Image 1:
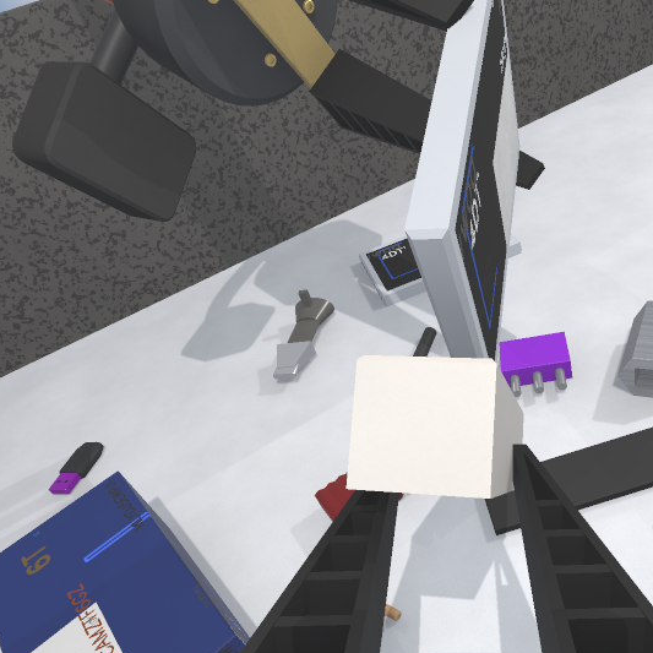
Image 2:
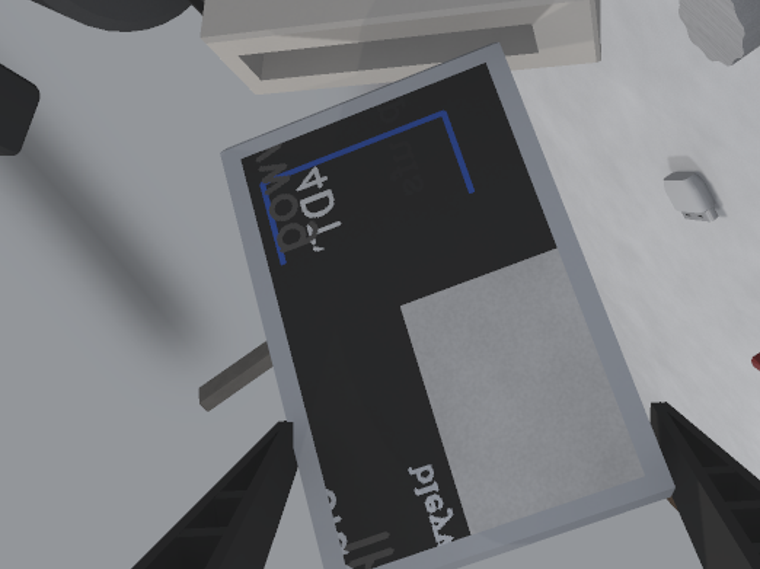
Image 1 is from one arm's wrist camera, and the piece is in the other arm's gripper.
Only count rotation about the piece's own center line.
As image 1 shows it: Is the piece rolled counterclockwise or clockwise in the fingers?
clockwise
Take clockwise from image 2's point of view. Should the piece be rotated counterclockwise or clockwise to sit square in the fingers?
clockwise
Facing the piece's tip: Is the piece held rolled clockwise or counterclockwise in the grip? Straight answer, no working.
clockwise
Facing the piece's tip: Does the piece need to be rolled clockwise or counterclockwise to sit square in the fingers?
counterclockwise
